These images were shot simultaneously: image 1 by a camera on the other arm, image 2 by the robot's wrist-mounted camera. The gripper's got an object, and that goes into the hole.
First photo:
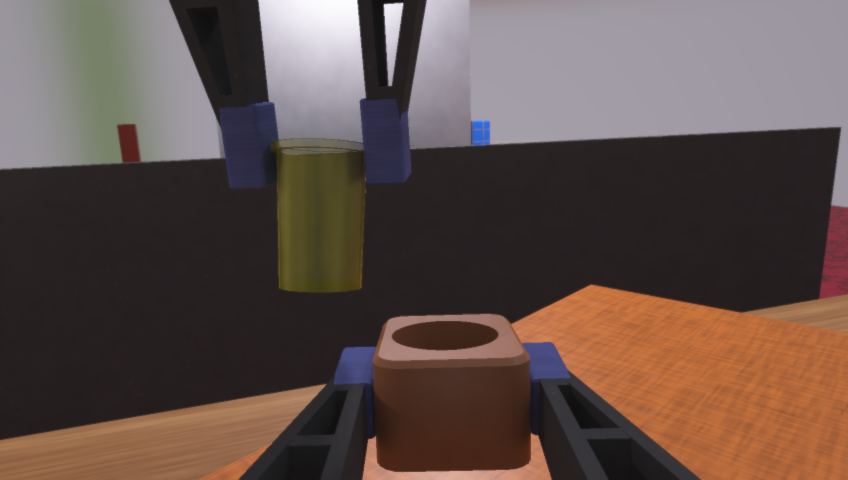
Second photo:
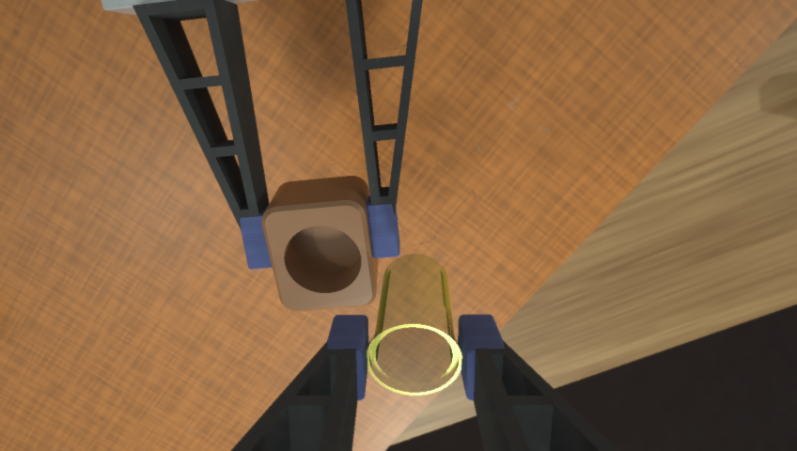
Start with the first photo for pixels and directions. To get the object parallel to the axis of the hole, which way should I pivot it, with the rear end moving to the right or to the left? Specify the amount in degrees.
left, 3°
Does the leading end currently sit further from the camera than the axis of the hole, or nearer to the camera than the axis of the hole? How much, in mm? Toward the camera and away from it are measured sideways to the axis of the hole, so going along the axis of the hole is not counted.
further, 6.9 mm
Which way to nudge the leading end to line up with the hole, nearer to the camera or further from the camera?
nearer
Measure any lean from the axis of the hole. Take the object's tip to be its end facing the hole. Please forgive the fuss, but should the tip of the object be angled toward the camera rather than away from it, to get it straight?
No
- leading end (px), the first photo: (320, 287)
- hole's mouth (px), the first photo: (444, 334)
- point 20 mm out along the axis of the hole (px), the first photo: (442, 259)
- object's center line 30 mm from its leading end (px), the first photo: (321, 176)
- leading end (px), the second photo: (415, 280)
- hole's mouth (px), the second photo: (322, 260)
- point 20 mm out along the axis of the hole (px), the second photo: (315, 290)
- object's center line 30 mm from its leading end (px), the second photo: (414, 341)
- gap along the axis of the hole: 12.9 mm
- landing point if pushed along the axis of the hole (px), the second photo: (414, 262)
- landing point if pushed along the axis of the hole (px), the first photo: (323, 333)
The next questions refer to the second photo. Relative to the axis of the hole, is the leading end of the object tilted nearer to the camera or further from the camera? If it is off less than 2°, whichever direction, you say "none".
nearer
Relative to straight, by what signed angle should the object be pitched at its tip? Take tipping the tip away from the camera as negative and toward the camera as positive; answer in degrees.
-4°
